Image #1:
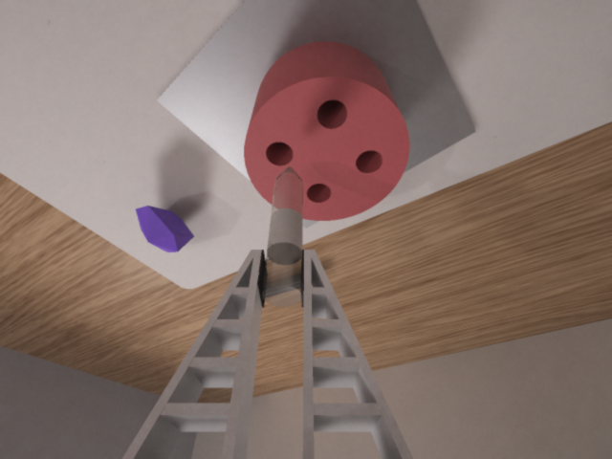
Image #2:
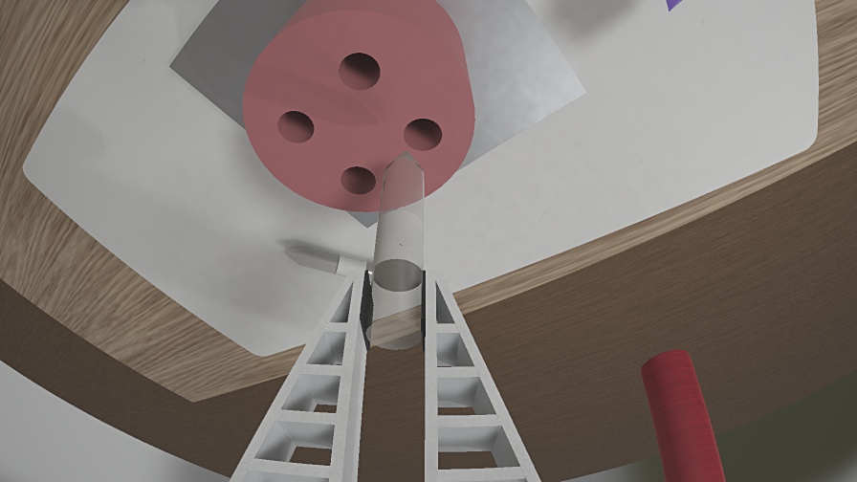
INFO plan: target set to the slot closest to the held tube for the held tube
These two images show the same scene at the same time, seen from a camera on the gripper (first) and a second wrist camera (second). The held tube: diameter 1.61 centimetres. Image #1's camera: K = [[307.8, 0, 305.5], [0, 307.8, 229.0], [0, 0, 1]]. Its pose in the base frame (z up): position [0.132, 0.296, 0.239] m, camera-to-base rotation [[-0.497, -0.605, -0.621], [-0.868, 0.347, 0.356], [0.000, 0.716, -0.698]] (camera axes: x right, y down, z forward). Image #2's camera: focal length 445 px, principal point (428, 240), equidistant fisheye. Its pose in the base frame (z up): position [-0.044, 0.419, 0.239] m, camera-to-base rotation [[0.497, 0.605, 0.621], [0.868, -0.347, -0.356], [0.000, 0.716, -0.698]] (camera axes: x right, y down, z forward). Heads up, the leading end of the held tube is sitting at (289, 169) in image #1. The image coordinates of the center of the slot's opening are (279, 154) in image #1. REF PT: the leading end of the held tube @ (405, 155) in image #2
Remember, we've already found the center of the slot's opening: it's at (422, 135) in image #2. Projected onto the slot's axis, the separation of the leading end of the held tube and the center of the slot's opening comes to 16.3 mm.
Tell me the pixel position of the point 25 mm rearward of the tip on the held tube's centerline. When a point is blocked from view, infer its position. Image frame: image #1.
(288, 196)
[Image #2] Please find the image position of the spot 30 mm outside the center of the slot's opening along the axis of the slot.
(422, 175)
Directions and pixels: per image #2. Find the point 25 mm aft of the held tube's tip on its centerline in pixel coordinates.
(402, 192)
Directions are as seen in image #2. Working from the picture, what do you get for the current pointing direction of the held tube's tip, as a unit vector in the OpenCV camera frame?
[0.00, -0.72, 0.70]
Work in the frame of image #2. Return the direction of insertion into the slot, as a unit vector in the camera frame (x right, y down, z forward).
[0.00, -0.72, 0.70]
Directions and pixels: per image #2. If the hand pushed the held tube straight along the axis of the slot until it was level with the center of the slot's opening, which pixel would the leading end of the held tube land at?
(406, 134)
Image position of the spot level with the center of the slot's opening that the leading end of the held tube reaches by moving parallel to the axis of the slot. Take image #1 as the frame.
(290, 154)
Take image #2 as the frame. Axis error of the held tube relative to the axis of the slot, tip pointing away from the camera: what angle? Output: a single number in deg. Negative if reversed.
0
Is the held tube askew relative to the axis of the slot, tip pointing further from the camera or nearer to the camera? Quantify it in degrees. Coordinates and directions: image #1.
0°
